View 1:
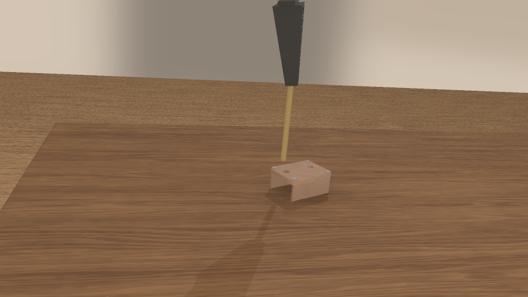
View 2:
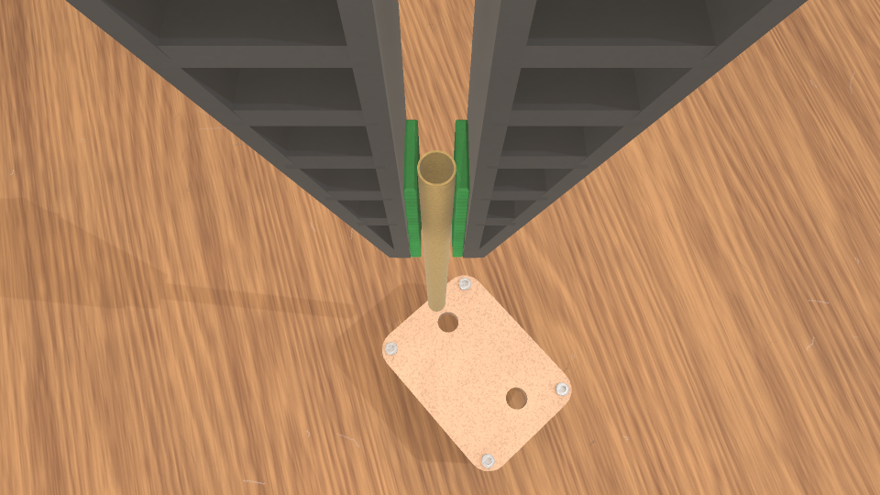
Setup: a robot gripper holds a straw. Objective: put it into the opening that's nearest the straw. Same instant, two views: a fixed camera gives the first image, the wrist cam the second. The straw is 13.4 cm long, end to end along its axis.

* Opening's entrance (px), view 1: (286, 171)
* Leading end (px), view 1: (283, 160)
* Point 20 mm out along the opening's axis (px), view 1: (287, 157)
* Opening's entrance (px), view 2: (448, 322)
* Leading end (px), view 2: (436, 302)
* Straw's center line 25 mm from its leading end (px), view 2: (436, 290)
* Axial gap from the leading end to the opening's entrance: 18 mm
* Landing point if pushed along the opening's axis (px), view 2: (436, 310)
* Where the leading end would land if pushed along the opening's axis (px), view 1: (282, 172)
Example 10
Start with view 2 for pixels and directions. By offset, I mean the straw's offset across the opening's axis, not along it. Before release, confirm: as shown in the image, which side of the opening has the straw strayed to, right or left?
Left
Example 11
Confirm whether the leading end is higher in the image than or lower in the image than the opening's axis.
Higher
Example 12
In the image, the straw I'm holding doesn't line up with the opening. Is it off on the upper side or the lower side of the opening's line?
upper
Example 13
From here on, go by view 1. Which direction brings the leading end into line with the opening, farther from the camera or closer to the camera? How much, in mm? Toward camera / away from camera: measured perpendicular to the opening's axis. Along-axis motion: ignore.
5 mm farther
